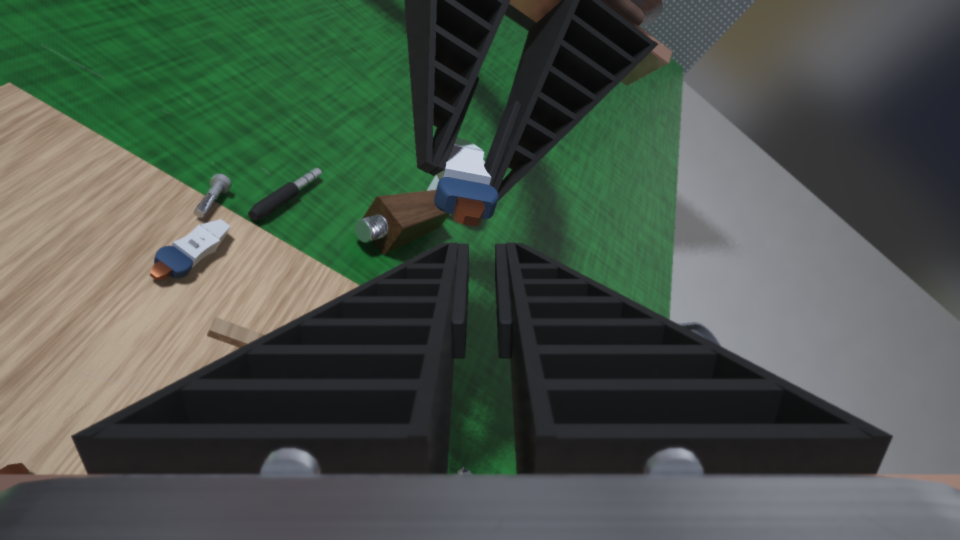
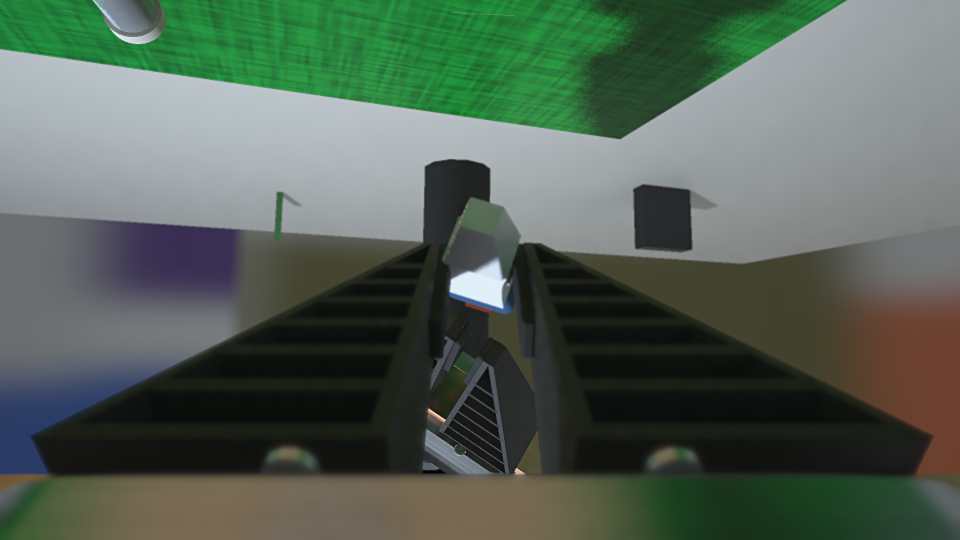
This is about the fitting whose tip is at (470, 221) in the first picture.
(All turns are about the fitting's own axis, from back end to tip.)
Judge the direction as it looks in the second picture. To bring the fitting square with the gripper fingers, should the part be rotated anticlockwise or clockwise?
anticlockwise
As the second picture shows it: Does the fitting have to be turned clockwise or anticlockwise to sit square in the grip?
anticlockwise
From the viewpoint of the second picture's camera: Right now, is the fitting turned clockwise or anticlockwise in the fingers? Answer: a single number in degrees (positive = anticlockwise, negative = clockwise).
-18
